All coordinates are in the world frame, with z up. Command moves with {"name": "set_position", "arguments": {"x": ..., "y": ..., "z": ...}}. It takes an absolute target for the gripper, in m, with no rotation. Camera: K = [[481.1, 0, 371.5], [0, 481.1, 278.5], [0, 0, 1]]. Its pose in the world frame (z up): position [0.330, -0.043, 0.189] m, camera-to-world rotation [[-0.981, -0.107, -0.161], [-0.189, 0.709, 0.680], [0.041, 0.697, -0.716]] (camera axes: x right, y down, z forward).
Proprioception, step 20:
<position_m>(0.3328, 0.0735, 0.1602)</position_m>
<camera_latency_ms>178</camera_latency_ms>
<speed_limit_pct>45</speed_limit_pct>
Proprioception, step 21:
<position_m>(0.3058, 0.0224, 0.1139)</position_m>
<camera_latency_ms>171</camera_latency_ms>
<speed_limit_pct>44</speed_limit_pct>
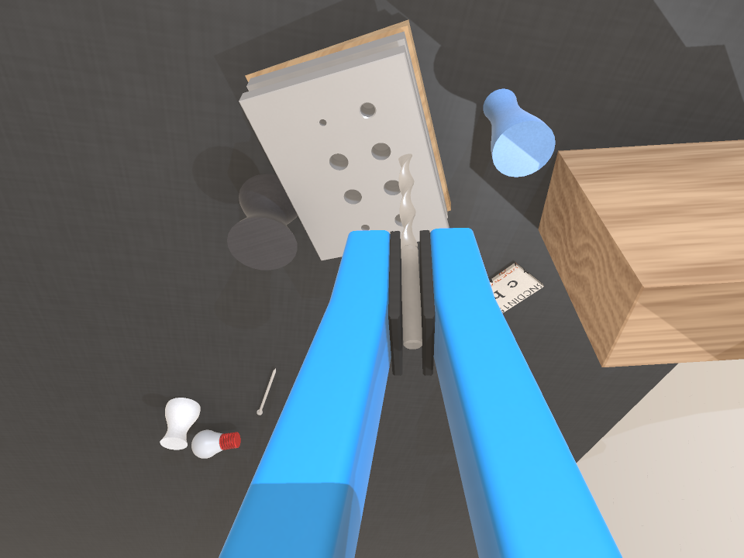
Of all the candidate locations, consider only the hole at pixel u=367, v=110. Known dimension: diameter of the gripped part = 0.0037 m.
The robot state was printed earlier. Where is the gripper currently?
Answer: (0.3058, 0.0224, 0.1139)
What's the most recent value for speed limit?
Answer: 44%
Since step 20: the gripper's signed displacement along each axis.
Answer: (-0.0270, -0.0511, -0.0463)
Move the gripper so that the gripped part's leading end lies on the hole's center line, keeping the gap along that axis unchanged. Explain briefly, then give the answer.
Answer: Now at (0.3058, 0.0224, 0.1139)
Move by (0.0088, 0.0191, -0.0015)
x: 0.3058 + 0.0088 = 0.3146
y: 0.0224 + 0.0191 = 0.0415
z: 0.1139 - 0.0015 = 0.1124
So: {"name": "set_position", "arguments": {"x": 0.3146, "y": 0.0415, "z": 0.1124}}
